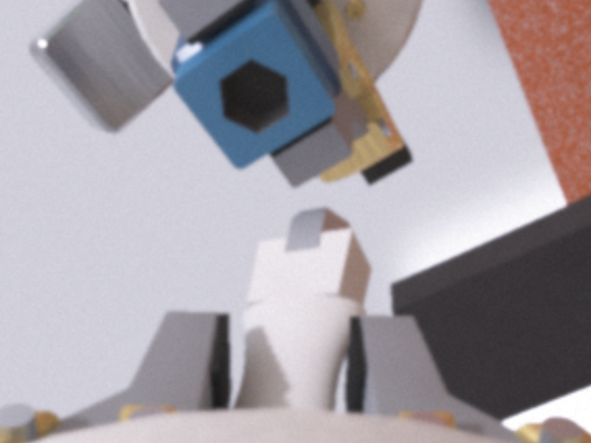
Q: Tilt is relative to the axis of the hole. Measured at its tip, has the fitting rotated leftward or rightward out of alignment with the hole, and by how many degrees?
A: Rightward, 10°

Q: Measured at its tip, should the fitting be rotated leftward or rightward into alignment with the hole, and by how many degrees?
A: Leftward, 10°

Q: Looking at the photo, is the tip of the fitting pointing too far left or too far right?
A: It's pointing too far right.

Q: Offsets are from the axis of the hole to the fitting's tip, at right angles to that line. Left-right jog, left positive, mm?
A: 12.2 mm

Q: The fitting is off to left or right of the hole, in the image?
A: Right

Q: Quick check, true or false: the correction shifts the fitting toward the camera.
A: True

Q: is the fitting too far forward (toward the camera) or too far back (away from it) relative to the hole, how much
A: too far back, 9.5 mm

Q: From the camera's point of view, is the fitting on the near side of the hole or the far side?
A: The far side.

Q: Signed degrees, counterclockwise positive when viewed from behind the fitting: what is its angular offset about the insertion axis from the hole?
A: -11

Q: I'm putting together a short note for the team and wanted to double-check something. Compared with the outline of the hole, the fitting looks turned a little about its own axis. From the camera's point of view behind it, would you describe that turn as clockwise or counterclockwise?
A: Clockwise

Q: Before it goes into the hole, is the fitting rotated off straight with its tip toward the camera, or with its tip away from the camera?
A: It's rotated with its tip toward the camera.

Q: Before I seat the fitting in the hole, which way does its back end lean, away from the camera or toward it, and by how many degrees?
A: Away from the camera, by 16 degrees.
